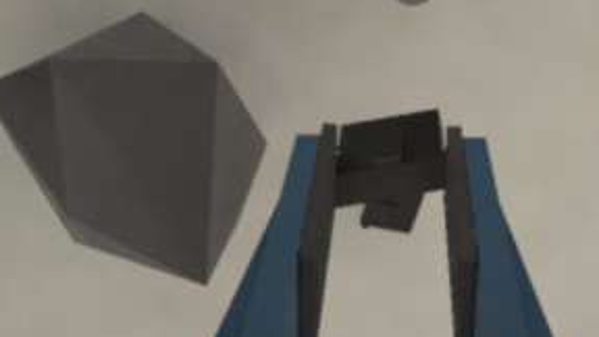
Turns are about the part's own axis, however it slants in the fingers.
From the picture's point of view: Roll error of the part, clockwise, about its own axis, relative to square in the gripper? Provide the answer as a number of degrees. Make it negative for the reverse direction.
-12
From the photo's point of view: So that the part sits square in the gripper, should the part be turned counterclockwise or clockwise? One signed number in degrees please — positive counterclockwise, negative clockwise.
-12
